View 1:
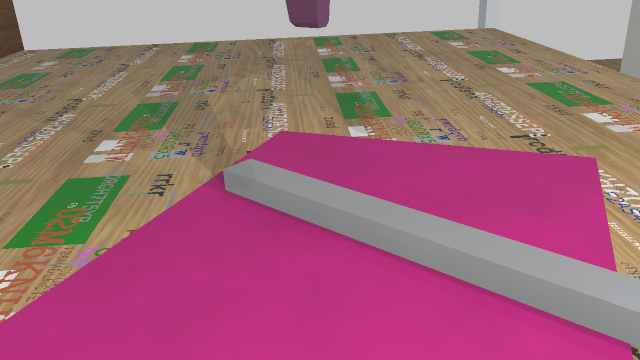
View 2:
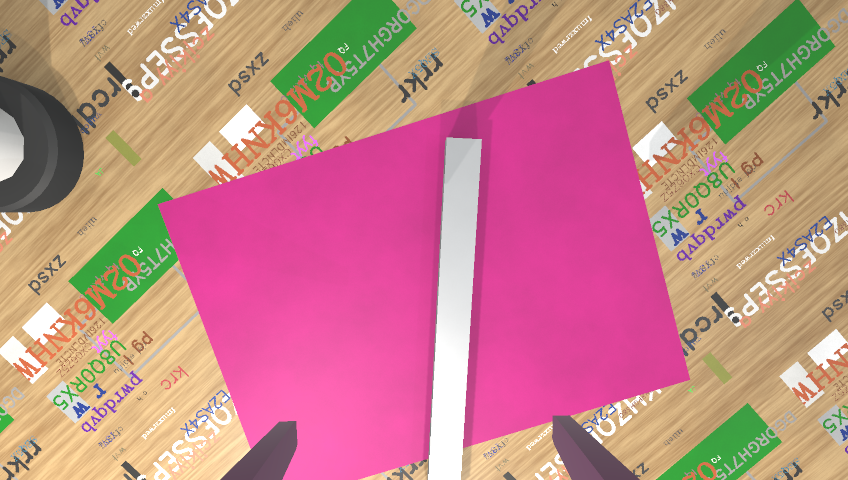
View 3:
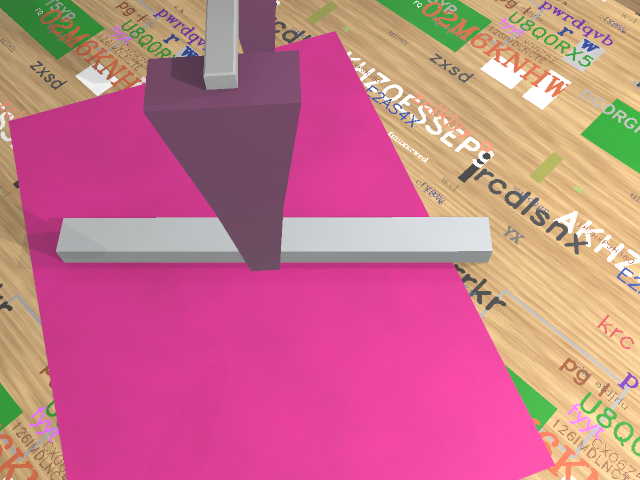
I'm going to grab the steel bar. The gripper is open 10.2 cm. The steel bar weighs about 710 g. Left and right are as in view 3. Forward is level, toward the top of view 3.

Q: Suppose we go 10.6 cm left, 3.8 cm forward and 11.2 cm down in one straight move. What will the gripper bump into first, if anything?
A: Nothing
